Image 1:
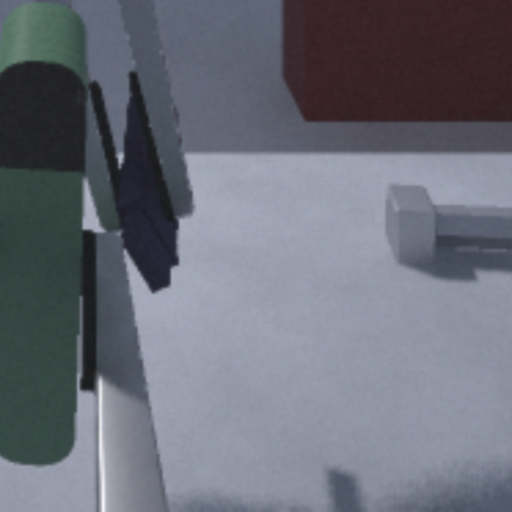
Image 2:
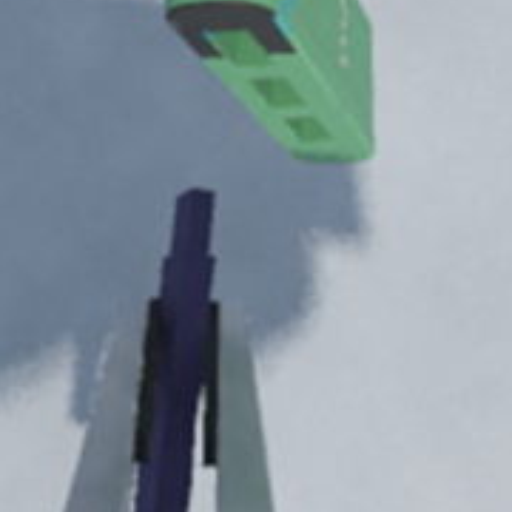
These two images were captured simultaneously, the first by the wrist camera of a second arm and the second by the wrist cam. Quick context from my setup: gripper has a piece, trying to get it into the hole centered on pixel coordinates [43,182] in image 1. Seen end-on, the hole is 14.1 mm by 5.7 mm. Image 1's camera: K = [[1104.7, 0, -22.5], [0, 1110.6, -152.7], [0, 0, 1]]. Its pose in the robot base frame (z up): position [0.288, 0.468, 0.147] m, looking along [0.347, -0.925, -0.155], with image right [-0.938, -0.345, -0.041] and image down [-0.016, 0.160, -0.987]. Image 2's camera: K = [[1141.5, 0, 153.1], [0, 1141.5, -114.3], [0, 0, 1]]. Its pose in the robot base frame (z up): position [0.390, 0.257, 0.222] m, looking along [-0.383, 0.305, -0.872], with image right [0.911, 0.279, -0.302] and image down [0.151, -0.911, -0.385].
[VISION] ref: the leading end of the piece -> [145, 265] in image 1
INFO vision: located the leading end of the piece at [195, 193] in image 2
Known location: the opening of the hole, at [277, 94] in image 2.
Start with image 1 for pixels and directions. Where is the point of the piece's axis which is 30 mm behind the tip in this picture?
[149, 189]
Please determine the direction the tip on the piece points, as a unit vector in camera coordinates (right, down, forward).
[-0.18, 0.19, -0.96]
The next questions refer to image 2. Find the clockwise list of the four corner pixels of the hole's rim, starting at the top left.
[246, 79], [283, 77], [307, 107], [272, 109]
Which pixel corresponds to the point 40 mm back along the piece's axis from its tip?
[166, 456]
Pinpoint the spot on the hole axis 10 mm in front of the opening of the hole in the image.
[276, 160]
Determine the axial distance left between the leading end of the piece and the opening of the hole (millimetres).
9.0 mm
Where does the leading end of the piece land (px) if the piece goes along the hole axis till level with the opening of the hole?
[198, 140]
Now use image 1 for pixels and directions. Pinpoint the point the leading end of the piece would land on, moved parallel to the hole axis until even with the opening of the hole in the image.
[148, 294]
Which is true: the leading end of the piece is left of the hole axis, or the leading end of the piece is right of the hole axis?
Right
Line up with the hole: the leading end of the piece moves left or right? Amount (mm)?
Left, 19.0 mm
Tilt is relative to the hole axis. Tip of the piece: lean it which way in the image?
Right
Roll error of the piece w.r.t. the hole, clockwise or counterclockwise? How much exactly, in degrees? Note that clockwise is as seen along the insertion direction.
Clockwise, 33°
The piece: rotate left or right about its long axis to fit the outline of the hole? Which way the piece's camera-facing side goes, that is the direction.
Right
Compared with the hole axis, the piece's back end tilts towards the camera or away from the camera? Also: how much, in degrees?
Away, 3°
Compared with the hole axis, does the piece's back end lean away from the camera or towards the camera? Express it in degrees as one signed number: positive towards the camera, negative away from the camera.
-3
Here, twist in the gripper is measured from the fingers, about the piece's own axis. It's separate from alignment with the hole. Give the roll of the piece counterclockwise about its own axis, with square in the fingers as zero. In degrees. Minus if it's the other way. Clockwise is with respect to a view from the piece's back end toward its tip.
-14
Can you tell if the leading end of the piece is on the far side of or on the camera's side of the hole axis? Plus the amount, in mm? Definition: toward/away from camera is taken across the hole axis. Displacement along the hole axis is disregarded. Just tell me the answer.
Far side, 23.3 mm
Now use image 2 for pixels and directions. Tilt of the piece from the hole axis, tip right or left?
Right
